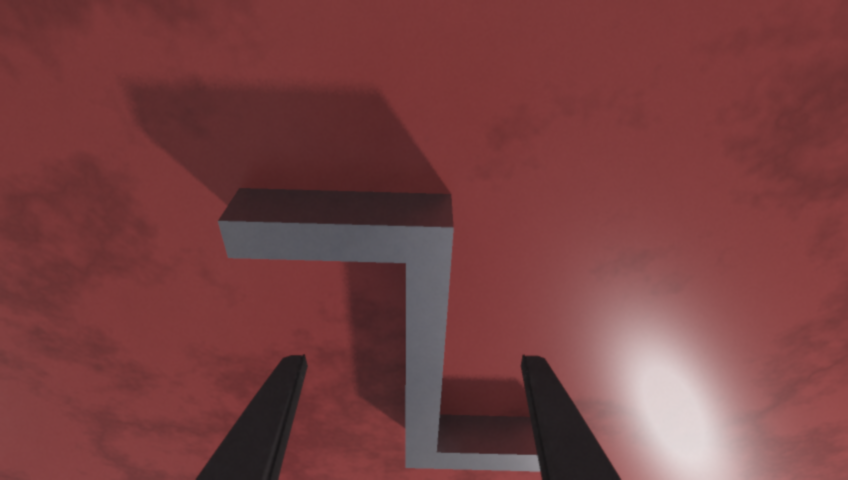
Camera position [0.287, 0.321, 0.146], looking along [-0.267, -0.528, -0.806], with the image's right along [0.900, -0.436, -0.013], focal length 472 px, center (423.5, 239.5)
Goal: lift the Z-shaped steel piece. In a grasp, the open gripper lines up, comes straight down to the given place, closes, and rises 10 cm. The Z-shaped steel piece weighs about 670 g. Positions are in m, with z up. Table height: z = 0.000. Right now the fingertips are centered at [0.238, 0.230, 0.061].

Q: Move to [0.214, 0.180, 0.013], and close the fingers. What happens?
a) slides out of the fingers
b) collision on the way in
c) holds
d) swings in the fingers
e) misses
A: c
